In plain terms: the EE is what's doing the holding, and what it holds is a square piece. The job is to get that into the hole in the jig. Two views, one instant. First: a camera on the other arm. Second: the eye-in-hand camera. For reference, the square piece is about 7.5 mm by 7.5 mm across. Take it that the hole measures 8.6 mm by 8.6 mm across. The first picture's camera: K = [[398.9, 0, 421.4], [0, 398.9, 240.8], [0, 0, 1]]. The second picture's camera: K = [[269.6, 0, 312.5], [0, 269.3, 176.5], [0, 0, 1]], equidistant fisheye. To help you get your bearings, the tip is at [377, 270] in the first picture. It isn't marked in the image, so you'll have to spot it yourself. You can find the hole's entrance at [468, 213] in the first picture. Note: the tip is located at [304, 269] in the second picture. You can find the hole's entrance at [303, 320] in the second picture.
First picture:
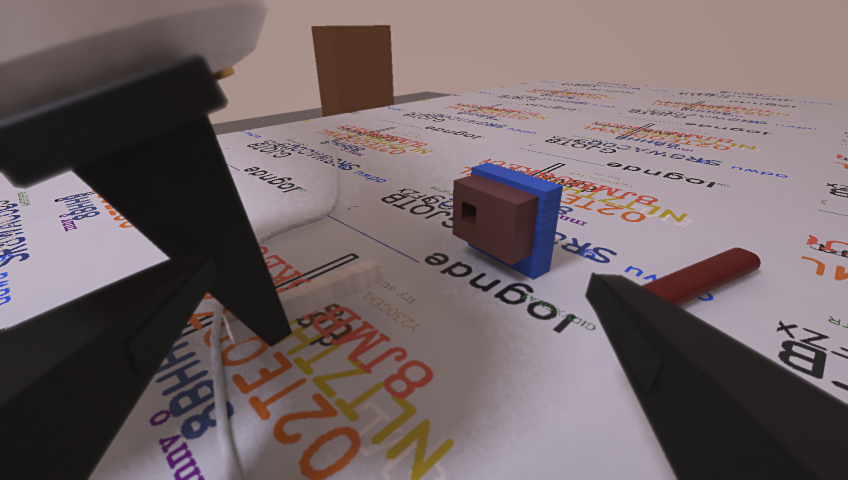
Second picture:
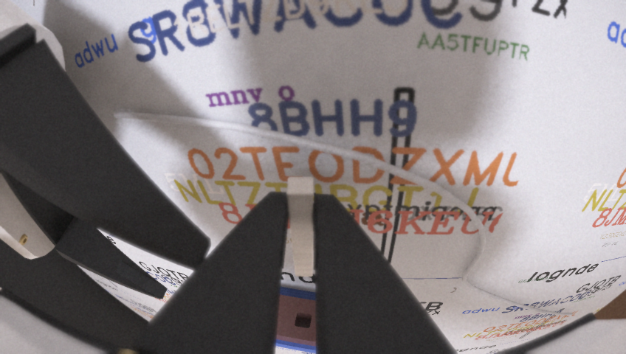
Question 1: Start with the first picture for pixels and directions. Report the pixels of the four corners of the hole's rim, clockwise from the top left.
[461, 200], [476, 206], [475, 226], [461, 219]
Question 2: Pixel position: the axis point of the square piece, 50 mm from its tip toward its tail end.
[232, 327]
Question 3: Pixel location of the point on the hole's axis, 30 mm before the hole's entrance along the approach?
[409, 234]
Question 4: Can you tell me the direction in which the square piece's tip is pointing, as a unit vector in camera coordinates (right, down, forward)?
[0.79, -0.30, 0.53]
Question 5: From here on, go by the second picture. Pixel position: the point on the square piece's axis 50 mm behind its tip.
[300, 187]
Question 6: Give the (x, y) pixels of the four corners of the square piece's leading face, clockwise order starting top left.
[295, 261], [312, 261], [312, 276], [295, 276]
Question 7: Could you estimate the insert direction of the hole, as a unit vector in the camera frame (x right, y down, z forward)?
[0.00, 0.74, 0.67]
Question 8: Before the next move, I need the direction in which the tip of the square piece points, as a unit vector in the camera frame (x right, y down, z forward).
[0.00, 0.74, 0.67]
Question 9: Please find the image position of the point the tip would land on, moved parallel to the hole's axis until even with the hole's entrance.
[306, 304]
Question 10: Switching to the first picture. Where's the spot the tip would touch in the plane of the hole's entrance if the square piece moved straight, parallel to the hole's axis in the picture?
[468, 235]
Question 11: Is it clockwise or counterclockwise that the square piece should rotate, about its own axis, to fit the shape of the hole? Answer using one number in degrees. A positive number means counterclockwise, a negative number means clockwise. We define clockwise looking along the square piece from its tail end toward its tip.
-9
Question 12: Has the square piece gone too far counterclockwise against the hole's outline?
Yes
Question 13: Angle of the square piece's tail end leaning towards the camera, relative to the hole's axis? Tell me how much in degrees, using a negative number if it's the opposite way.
0
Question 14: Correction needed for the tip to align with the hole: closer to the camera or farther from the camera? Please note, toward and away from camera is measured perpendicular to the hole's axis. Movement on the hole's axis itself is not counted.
Closer
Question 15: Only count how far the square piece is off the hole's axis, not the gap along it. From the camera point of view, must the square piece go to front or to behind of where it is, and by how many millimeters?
To front, 5.3 mm
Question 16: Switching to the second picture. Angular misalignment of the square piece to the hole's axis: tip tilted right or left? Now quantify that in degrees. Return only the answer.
0 deg
